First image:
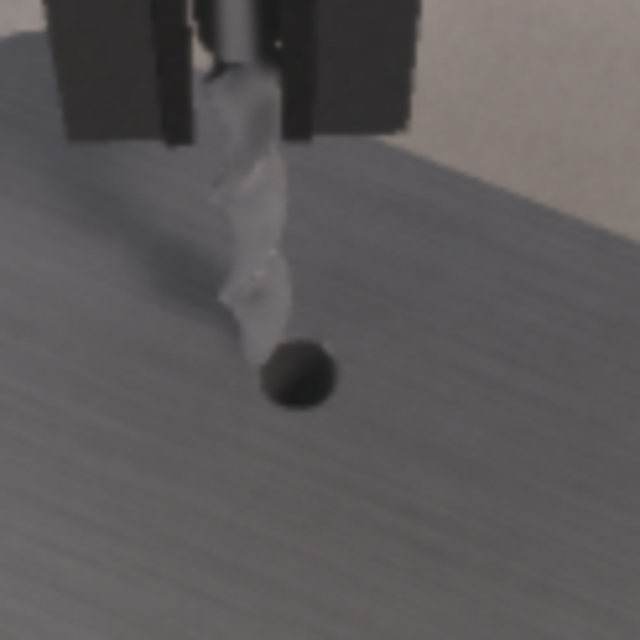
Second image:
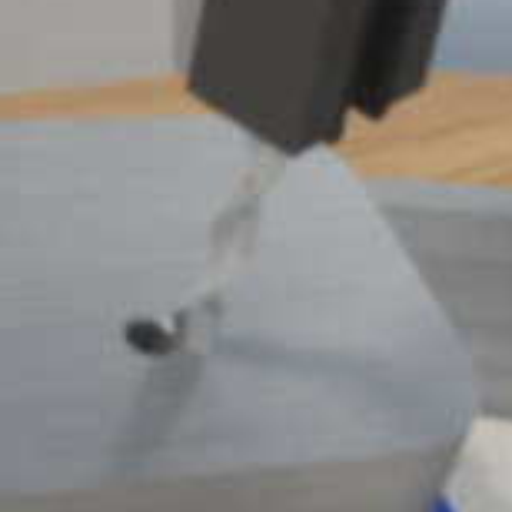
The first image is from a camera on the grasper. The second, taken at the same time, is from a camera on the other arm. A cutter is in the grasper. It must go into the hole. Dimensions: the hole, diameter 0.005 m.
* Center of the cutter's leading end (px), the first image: (256, 335)
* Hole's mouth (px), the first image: (298, 372)
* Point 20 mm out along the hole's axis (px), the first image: (290, 228)
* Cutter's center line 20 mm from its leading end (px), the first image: (246, 175)
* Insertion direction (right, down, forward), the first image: [-0.01, 0.35, 0.94]
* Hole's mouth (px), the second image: (151, 336)
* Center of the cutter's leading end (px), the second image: (190, 339)
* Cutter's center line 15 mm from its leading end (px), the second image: (235, 223)
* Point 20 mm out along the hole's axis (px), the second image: (205, 172)
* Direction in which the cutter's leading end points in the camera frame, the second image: [-0.35, 0.75, 0.57]
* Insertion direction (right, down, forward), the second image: [-0.32, 0.77, 0.54]
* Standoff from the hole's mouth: 0 mm
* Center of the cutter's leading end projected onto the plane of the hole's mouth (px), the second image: (189, 341)
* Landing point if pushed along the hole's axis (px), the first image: (256, 337)
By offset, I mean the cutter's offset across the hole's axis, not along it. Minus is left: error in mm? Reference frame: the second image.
4 mm
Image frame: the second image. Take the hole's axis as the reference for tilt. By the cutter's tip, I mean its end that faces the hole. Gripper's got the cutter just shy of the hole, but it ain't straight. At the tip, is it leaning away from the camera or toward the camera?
Away
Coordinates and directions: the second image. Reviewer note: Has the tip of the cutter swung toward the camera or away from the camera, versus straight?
The tip has swung 2° away from the camera.
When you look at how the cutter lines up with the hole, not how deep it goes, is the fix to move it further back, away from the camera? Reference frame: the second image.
No
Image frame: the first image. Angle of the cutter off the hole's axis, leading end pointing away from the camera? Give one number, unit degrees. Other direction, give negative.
-2
